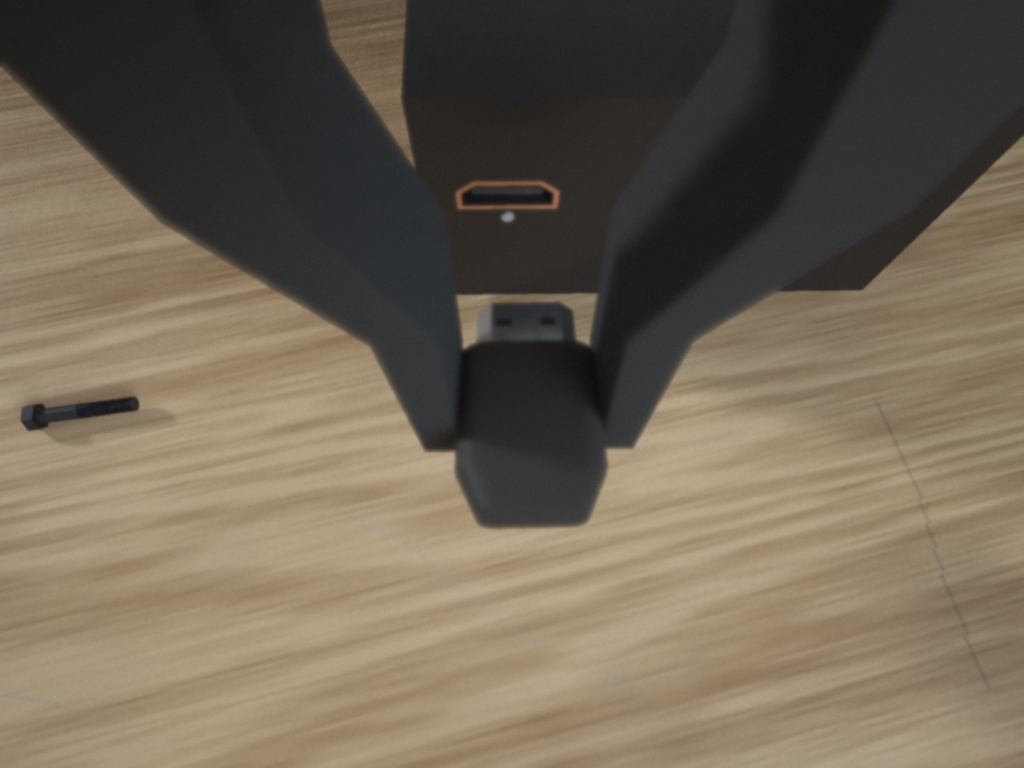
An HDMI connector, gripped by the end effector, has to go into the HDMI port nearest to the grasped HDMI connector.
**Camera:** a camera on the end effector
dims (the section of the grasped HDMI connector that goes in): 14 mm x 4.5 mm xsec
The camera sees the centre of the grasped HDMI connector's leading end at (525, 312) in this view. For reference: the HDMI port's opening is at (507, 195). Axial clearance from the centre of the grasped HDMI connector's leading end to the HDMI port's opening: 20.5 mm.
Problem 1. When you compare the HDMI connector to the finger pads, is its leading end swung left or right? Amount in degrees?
0°

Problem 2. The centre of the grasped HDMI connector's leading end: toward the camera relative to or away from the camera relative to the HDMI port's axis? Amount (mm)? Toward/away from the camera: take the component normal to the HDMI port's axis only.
away, 0.5 mm

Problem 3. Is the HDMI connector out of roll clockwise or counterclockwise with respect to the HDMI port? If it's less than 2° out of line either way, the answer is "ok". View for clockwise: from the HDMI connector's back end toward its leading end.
ok

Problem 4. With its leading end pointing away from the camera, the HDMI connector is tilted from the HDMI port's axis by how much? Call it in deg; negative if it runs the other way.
19

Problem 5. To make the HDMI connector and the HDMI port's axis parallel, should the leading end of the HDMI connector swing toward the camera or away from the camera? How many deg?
toward, 19°
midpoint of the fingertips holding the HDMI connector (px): (527, 392)
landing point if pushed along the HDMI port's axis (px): (521, 196)
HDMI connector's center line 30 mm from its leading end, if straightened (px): (531, 517)
